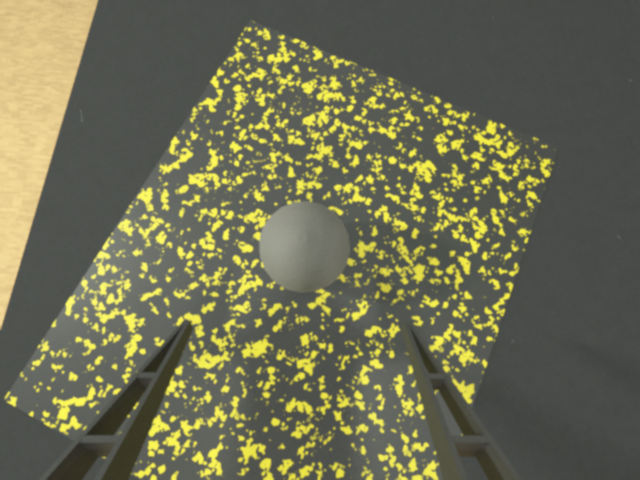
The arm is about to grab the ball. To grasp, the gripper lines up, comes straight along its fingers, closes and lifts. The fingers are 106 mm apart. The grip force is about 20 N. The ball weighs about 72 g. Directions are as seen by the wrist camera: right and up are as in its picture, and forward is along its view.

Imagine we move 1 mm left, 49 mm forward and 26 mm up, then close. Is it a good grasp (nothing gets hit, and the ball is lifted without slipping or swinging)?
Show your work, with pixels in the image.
Open fingertips: [225, 263] and [378, 264]
Their height above the table: 26 mm
Way in: clear.
The fingers overlap it by 24 mm from their tips.
Width at the pads: 56 mm
Once gripped, the pads press on it about 20° from head-on.
Weight: about 72 g
Center of mass: [304, 246]
The pads can hold that.
Answer: Yes.

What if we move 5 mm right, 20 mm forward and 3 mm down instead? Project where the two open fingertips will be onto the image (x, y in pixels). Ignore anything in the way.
[217, 318] and [400, 319]

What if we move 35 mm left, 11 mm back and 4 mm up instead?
[104, 322] and [334, 323]

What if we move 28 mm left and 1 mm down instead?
[136, 327] and [347, 327]

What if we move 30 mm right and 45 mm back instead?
[215, 368] and [534, 369]

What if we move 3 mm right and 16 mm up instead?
[198, 293] and [409, 294]

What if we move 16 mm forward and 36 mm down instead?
[205, 378] and [393, 378]

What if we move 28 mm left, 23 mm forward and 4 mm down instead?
[164, 318] and [343, 319]

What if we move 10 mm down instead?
[191, 345] and [402, 346]
